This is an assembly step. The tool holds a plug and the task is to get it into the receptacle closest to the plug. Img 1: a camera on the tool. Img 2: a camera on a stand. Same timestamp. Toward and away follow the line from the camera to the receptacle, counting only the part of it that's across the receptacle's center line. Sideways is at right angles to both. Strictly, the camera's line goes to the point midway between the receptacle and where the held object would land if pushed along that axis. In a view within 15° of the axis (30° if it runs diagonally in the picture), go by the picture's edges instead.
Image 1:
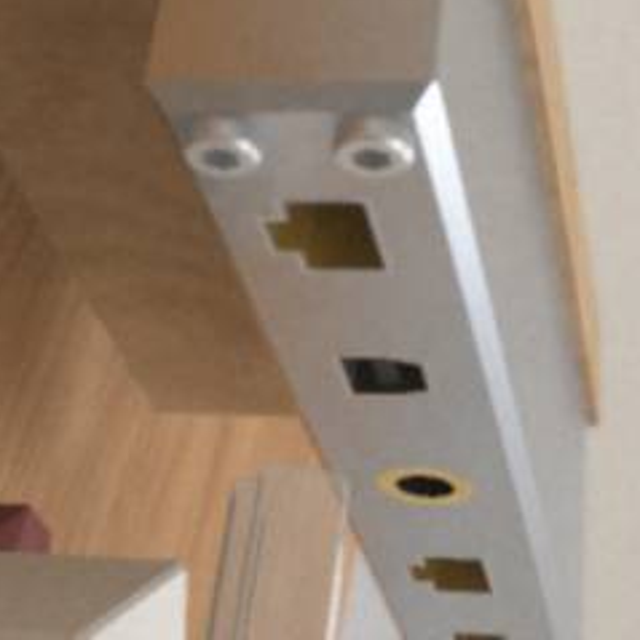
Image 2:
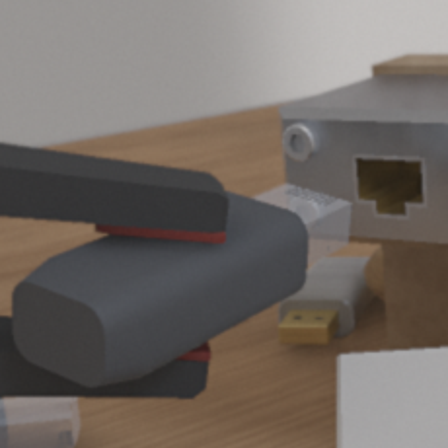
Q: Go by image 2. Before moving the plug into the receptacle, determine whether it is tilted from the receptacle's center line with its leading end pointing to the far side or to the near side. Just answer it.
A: Near side
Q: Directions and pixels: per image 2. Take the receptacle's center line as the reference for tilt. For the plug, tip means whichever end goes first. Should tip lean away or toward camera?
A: away
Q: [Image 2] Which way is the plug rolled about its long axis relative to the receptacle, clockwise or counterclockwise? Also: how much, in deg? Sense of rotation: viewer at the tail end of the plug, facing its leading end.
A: Clockwise, 10°
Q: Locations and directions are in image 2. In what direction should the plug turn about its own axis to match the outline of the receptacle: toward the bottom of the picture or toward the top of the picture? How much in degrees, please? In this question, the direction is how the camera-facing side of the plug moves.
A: Up, 10°
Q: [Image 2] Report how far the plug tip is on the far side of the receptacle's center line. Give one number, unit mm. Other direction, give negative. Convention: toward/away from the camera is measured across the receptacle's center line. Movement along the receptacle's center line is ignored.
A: 0.1
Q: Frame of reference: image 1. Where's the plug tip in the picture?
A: [305, 497]
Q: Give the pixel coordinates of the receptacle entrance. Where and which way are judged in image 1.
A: [334, 236]
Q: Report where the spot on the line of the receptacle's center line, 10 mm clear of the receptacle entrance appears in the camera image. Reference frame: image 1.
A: [322, 346]
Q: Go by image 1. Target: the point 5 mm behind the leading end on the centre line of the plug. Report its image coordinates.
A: [296, 561]
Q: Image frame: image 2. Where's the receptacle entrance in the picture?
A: [389, 180]
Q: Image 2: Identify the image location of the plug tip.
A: [318, 213]
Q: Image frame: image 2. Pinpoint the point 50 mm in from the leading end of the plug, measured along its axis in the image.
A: [79, 323]
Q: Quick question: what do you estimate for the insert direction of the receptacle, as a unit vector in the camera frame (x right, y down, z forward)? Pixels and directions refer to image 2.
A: [0.50, -0.28, 0.82]
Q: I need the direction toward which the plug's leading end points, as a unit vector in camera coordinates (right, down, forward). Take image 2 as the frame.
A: [0.55, -0.30, 0.78]
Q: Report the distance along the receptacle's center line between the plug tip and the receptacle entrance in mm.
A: 22.6 mm
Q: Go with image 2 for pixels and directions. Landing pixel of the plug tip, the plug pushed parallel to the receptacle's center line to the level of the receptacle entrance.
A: [388, 179]
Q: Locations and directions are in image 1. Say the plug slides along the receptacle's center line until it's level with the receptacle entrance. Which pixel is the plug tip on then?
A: [335, 235]
